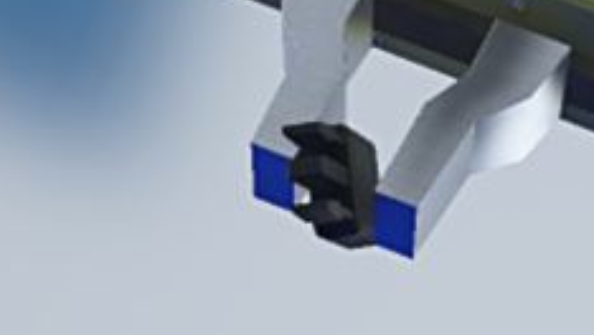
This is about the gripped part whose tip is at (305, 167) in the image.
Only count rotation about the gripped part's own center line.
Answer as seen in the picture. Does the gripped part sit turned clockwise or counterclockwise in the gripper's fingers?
Counterclockwise
